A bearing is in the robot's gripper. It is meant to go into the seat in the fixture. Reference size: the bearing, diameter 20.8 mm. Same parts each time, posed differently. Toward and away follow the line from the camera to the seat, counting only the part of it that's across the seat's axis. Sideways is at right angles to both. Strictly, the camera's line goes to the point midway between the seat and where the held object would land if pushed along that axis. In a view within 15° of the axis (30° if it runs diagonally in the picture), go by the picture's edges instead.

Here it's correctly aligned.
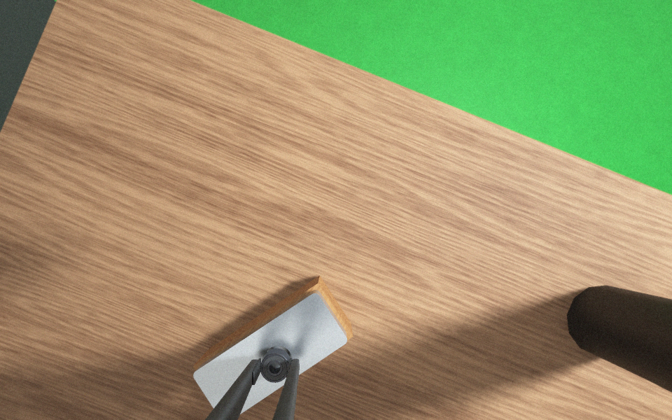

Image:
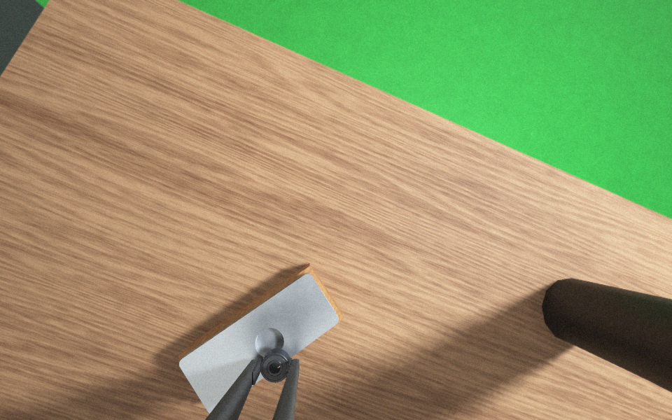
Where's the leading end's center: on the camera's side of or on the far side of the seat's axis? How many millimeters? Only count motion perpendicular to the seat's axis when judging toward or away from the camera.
11.3 mm to the far side
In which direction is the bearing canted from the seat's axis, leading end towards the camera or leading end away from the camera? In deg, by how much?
7 degrees towards
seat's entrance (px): (269, 342)
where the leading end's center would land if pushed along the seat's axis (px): (277, 361)
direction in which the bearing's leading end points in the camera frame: [-0.01, 0.01, 1.00]

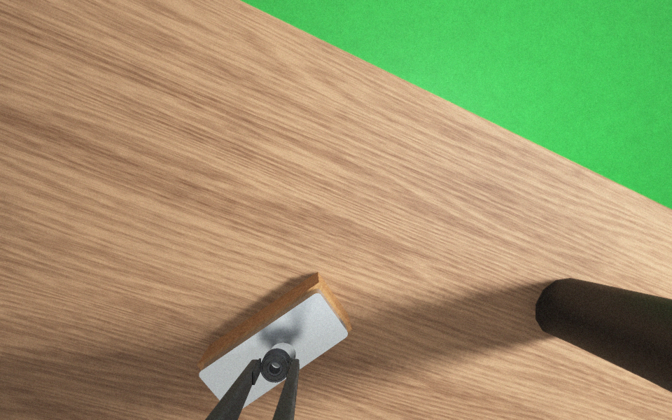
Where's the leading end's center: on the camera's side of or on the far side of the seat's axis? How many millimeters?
2.8 mm to the camera's side
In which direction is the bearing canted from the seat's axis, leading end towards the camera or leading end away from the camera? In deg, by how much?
6 degrees away
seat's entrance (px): (282, 355)
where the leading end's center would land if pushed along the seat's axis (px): (278, 351)
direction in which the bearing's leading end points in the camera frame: [-0.01, 0.01, 1.00]

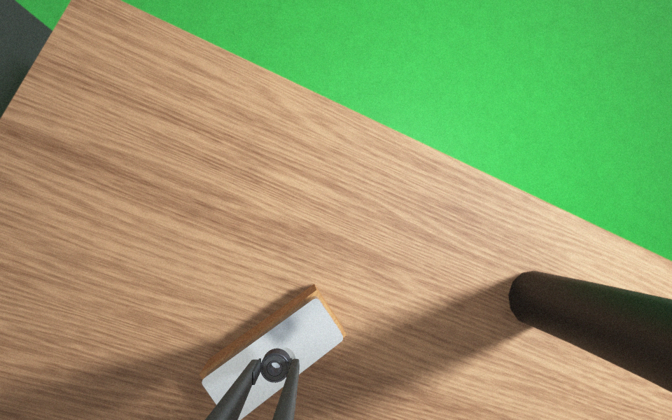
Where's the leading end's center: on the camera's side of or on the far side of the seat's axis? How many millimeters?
12.4 mm to the camera's side
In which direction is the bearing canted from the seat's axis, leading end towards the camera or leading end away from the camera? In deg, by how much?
4 degrees towards
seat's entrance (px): (282, 360)
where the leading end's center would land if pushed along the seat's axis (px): (278, 345)
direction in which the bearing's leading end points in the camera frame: [-0.01, 0.01, 1.00]

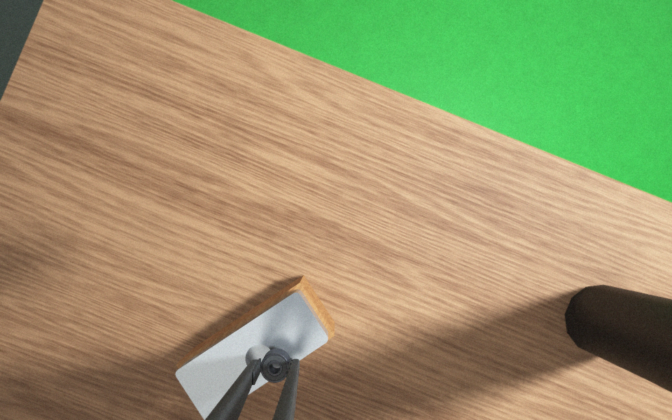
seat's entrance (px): (259, 358)
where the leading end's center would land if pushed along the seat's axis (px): (278, 358)
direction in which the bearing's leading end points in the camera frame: [0.03, 0.03, 1.00]
